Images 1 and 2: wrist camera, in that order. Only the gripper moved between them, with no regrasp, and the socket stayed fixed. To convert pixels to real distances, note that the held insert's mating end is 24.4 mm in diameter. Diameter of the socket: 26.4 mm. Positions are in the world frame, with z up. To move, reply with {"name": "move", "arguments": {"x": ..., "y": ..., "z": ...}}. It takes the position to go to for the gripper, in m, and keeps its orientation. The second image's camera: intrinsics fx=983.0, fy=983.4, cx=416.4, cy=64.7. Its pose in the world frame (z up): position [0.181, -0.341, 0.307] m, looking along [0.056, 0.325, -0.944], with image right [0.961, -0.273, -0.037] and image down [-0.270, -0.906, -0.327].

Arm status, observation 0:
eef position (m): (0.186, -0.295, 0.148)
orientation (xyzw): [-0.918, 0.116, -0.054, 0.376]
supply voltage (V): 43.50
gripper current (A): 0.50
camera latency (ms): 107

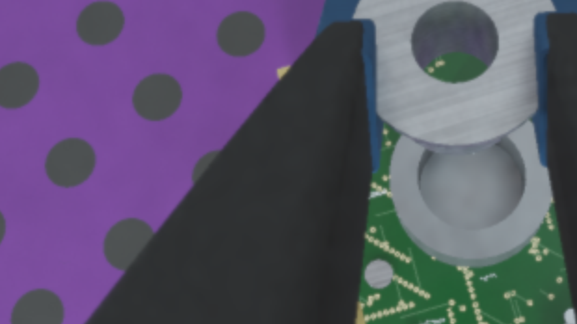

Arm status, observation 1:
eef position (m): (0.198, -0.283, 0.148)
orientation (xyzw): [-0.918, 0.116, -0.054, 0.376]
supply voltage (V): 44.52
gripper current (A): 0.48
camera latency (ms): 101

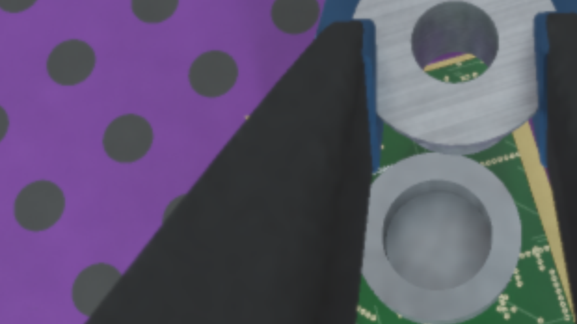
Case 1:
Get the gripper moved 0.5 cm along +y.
{"name": "move", "arguments": {"x": 0.198, "y": -0.278, "z": 0.148}}
